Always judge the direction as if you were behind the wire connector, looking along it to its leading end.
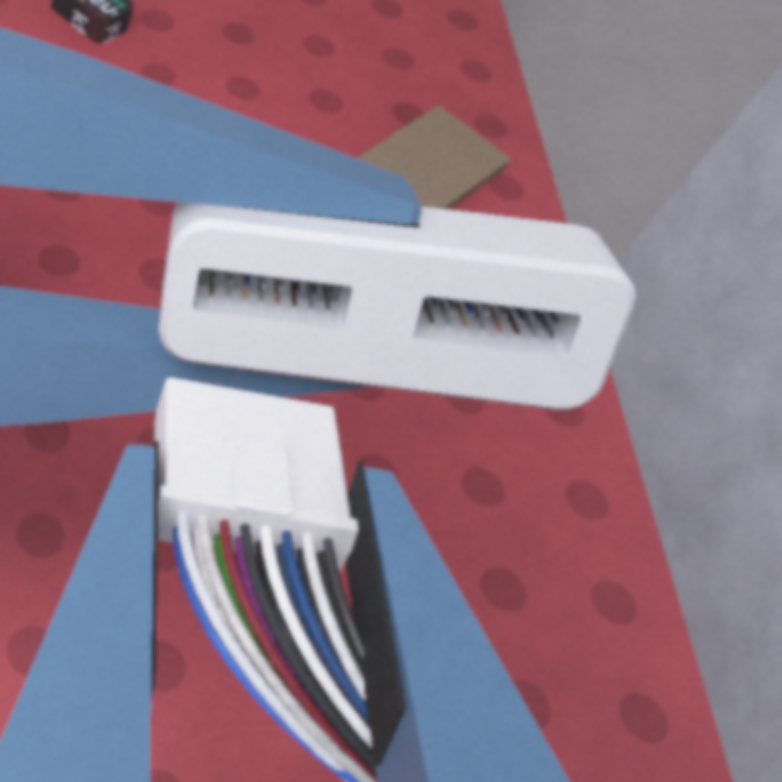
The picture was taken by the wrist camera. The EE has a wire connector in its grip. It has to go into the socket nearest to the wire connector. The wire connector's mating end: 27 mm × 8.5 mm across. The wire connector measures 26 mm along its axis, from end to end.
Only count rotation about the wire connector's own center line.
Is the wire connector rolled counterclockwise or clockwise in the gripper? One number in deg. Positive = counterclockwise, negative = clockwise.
-6
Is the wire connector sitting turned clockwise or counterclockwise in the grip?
clockwise
